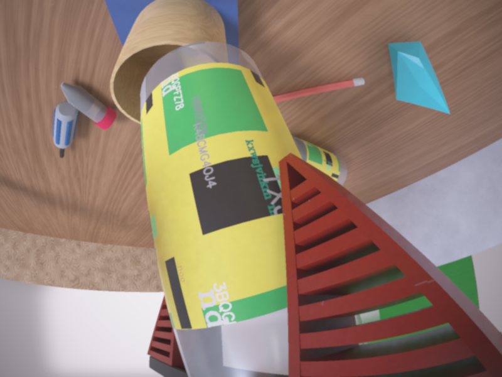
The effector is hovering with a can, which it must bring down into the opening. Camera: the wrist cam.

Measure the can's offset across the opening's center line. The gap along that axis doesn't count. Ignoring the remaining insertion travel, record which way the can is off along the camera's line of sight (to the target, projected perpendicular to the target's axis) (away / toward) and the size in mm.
Toward, 8 mm
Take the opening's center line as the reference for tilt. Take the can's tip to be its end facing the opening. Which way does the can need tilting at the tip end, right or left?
Right
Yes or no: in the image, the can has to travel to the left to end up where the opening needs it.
Yes
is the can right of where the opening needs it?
yes
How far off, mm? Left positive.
-14 mm
